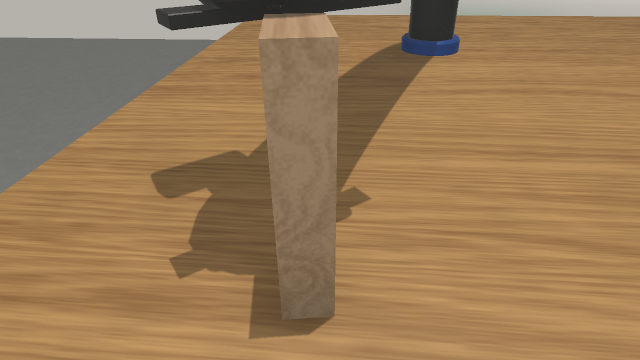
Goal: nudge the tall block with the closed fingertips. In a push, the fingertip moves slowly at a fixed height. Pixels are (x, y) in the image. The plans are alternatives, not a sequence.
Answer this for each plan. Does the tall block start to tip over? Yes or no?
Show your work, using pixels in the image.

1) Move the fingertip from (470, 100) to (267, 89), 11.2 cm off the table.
Center of mass: (302, 177)
The push is 11.2 cm up, and the edge of the base is 2.4 cm past the center of mass.
Tipping takes table friction over about 0.2, and most tables have more.
Answer: Yes

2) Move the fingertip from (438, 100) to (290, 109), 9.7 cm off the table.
Center of mass: (302, 177)
The push is 9.7 cm up, and the edge of the base is 1.3 cm past the center of mass.
Tipping takes table friction over about 0.1, and most tables have more.
Answer: Yes
